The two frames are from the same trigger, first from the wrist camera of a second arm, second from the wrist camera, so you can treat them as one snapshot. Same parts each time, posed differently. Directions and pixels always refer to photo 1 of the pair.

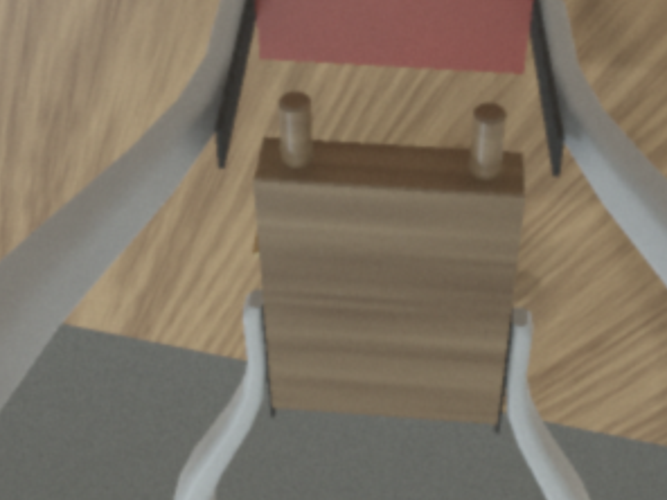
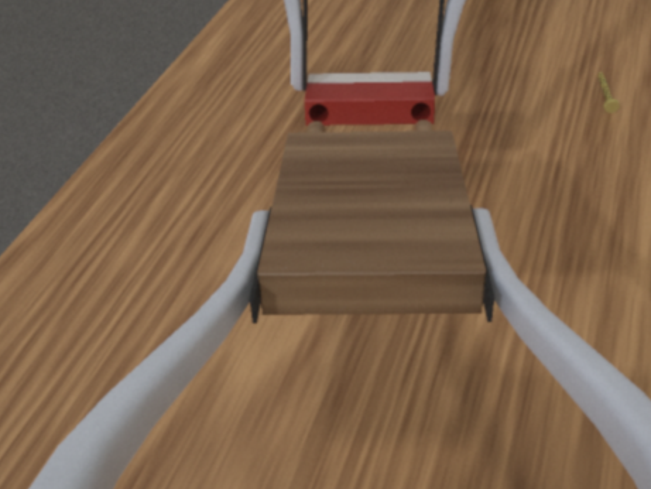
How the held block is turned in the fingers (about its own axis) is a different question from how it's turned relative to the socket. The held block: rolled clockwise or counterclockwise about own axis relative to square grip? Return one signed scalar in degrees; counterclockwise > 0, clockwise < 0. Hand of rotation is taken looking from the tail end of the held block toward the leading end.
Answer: 0
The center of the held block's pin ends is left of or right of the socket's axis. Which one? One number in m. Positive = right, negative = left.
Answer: 0.0000
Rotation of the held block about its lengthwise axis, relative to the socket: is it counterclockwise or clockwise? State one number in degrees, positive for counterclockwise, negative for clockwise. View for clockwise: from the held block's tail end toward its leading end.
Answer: 0
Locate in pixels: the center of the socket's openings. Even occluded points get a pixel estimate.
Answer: (392, 50)
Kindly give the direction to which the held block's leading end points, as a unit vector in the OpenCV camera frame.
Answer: [0.01, -0.79, -0.61]
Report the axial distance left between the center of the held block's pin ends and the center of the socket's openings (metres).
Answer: 0.0115

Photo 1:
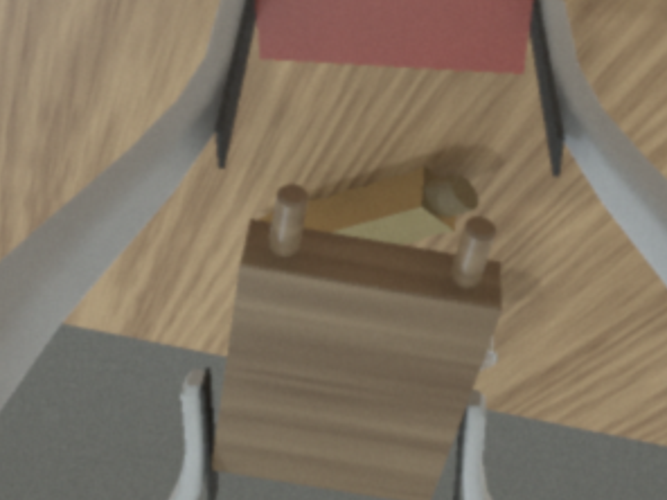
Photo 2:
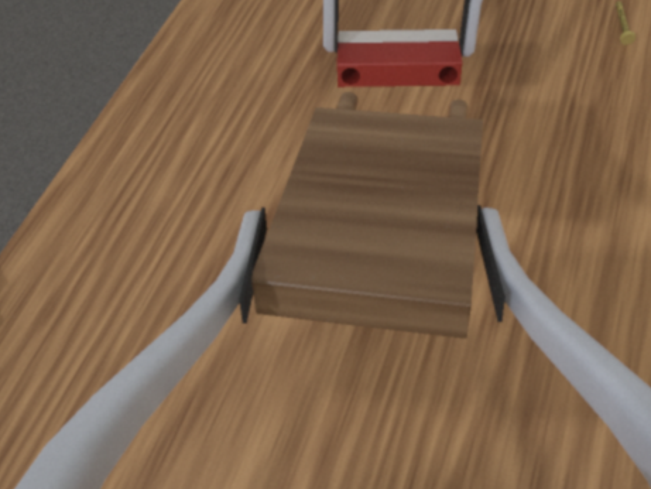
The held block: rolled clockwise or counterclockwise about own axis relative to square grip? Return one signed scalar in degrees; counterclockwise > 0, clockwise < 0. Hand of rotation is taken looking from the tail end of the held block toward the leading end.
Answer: 0
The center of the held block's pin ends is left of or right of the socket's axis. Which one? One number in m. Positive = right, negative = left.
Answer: -0.0004
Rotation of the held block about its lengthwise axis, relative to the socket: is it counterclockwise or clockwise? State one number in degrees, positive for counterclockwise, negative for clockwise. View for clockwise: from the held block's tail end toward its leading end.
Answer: 0
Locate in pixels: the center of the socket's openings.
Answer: (392, 50)
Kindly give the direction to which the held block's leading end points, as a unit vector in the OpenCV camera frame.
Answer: [0.17, -0.77, -0.61]
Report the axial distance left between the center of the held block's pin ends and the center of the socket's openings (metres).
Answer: 0.0283

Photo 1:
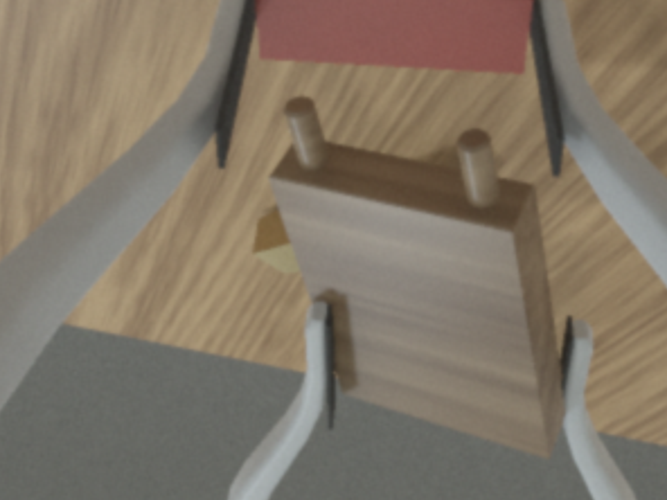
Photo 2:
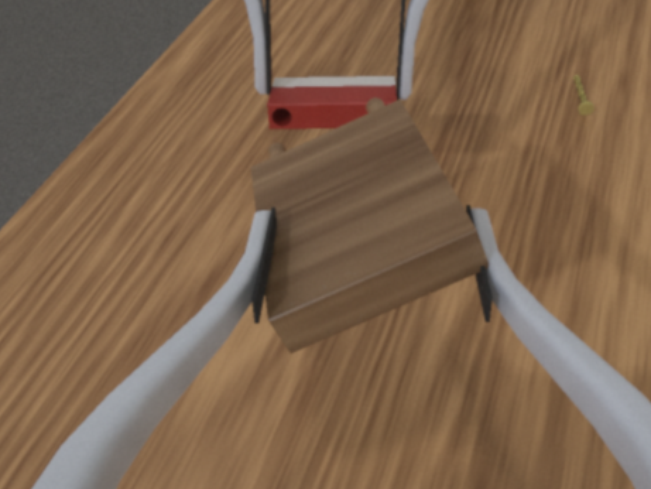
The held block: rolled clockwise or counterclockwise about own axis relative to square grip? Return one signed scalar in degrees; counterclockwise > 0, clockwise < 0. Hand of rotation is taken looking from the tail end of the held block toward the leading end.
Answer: 21
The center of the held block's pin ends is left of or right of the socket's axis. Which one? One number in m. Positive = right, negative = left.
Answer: -0.0015
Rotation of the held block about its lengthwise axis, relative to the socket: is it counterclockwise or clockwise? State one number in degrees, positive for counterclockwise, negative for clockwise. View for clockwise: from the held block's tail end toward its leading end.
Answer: 21
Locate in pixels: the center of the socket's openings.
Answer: (392, 50)
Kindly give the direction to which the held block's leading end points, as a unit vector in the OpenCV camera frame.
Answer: [-0.18, -0.78, -0.60]
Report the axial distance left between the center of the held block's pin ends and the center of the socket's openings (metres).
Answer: 0.0132
